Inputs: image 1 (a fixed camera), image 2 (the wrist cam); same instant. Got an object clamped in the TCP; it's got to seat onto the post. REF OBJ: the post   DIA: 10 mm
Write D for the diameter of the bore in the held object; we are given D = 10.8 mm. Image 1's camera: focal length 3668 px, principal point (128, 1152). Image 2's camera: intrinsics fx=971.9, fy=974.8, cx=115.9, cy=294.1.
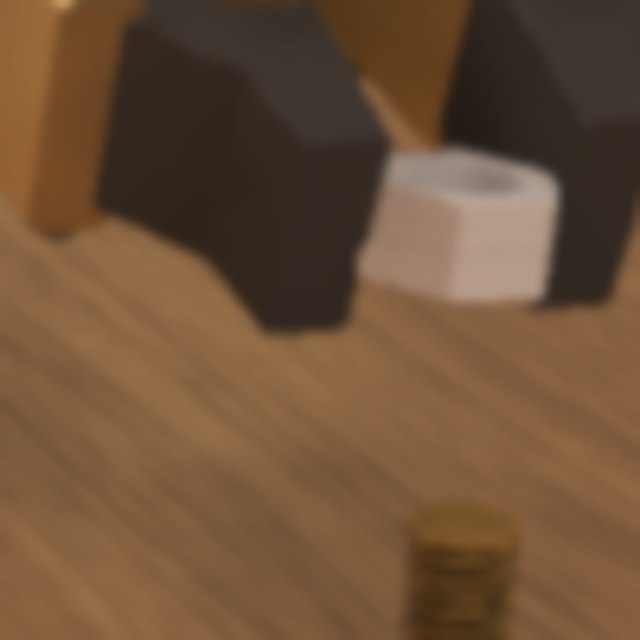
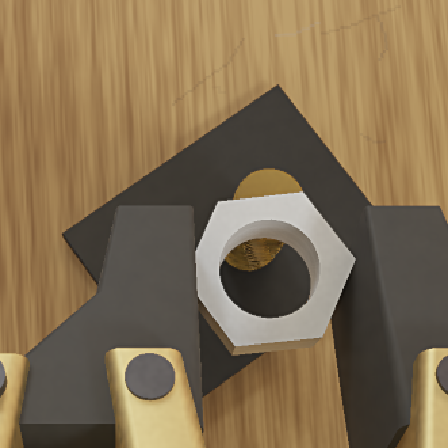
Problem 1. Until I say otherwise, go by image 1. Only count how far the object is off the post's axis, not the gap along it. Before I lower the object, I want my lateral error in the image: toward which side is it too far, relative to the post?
The left.
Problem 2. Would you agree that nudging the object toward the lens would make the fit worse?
No
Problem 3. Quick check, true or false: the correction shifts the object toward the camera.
True
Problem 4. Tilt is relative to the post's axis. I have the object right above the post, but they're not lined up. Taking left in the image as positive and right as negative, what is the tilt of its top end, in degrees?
-4.1°
